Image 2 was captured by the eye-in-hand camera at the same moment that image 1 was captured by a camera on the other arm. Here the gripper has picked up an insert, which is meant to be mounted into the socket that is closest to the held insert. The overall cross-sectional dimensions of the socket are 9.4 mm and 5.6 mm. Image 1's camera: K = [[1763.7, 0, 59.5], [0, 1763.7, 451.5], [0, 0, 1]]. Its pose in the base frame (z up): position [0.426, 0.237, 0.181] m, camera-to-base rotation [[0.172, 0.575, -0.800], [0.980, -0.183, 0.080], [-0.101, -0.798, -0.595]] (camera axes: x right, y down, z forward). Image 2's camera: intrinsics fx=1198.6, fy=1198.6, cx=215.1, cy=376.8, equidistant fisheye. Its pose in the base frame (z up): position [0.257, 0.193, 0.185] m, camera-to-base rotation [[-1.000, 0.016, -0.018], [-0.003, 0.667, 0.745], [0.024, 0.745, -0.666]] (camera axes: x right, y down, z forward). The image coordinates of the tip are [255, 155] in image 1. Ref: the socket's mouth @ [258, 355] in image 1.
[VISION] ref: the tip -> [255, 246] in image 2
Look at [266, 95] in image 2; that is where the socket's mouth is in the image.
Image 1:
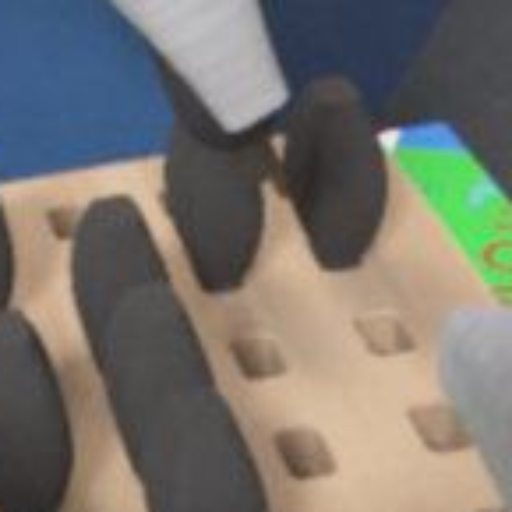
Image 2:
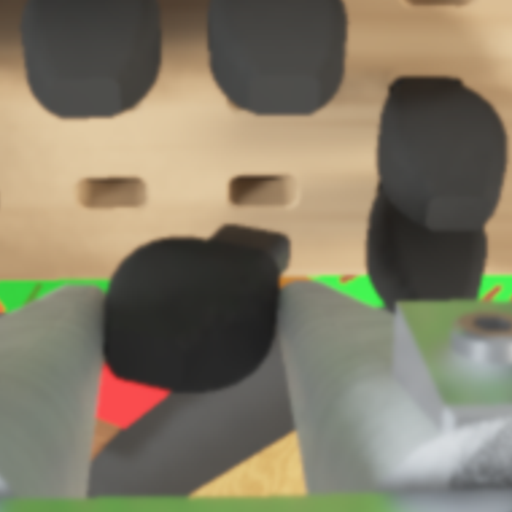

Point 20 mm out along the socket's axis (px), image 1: [252, 215]
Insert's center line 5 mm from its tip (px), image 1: [244, 130]
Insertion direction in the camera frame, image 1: [0.10, 0.80, 0.59]
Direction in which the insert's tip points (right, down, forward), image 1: [0.36, 0.42, 0.84]
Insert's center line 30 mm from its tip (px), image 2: [147, 357]
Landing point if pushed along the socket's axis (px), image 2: [244, 95]
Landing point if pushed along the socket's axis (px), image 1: [264, 368]

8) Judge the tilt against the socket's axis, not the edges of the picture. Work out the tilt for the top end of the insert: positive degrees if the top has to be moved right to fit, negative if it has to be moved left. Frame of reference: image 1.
+14°

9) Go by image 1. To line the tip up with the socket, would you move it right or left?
Left

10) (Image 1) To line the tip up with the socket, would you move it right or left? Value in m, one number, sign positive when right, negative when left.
-0.0007

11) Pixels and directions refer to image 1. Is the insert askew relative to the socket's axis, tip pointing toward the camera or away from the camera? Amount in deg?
Away, 27°

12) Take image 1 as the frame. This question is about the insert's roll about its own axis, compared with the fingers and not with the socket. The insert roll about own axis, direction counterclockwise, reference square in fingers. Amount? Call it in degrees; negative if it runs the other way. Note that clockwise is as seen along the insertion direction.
-4

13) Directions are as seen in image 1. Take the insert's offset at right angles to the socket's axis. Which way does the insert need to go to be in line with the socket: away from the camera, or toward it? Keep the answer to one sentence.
It needs to go away from the camera.

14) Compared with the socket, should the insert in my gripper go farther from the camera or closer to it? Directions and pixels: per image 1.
It should go farther from the camera.

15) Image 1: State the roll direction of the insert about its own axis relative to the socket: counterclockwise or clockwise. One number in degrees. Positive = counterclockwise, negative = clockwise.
0
